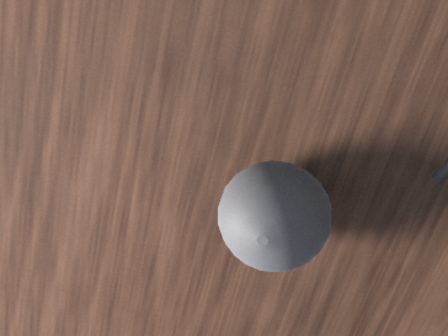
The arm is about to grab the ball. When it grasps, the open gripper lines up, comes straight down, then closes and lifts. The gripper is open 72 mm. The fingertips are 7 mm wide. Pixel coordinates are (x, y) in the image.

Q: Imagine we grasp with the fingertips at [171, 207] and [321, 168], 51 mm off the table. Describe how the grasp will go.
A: The fingers miss it, and close on air.
